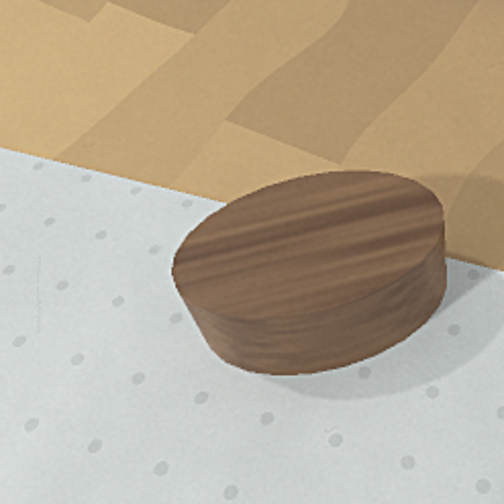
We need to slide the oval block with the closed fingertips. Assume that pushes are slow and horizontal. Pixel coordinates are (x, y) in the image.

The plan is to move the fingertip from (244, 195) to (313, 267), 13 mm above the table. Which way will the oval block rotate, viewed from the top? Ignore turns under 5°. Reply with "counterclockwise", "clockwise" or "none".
none
